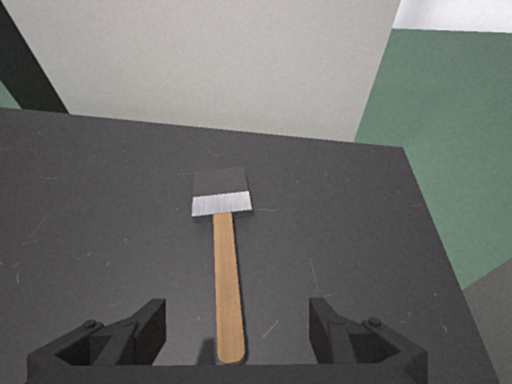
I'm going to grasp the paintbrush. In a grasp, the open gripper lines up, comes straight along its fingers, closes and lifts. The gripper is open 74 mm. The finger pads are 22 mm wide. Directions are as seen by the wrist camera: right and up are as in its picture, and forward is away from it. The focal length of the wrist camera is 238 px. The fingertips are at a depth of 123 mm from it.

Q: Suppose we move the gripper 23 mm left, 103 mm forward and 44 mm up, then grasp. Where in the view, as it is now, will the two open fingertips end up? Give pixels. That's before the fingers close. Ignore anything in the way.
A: [183, 215] and [261, 215]

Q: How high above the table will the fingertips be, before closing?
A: 23 mm

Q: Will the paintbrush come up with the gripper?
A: No.

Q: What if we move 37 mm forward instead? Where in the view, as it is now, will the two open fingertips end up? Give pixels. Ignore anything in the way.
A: [187, 290] and [297, 289]

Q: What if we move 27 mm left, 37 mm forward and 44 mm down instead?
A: [146, 356] and [256, 355]

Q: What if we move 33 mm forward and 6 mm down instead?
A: [185, 301] and [297, 300]
